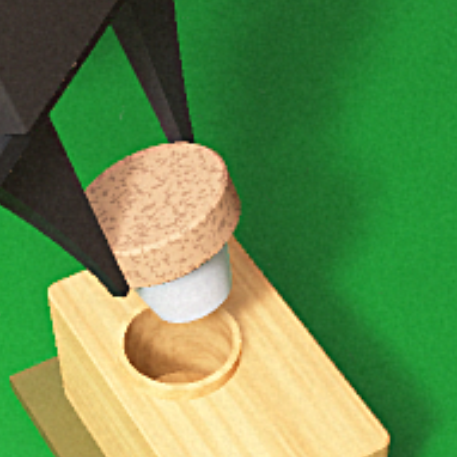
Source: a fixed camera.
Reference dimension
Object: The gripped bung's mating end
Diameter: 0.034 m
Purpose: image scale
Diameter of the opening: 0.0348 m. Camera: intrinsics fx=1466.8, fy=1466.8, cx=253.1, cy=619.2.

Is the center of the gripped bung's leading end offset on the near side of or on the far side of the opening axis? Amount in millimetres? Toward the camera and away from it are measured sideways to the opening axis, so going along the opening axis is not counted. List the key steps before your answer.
Bottom at (192, 292), opening at (178, 341)
Gap along the axis ≈ 23.3 mm
Pushed straight in, it lands at (195, 344)
Its miss has a component of 3.7 px to the near side
Scale that way ≈ 2.44 px/mm
Offset = 3.7 / 2.44 = 1.5 mm
Answer: near side, 1.5 mm
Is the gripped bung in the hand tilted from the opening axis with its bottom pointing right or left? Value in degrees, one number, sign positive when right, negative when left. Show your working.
Bottom at (192, 292)
30 mm back along its center line: (155, 214)
If it were straight, that would be at (188, 218)
The difference has a component of 33.0 px left
At about 3.52 px/mm, that's 33.0 / 3.52 = 9.4 mm
Its back end leans asin(9.4 / 30) = 18° that way, so its bottom points right
Answer: 18
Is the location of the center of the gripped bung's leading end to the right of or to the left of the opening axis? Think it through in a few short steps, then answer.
Bottom at (192, 292), opening at (178, 341)
Gap along the axis ≈ 23.3 mm
Pushed straight in, it lands at (195, 344)
Its miss has a component of 16.8 px right
Scale that way ≈ 3.18 px/mm
Offset = 16.8 / 3.18 = 5.3 mm
Answer: right
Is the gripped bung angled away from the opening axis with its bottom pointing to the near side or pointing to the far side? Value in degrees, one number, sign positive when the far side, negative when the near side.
-8
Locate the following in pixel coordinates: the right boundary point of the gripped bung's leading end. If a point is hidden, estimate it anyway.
(232, 279)
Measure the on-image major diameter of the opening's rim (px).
110 px
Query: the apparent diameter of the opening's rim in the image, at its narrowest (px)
84 px
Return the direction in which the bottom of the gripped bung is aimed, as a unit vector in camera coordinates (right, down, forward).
[0.32, 0.58, 0.75]
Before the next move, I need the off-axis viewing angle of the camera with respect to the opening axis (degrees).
41 deg
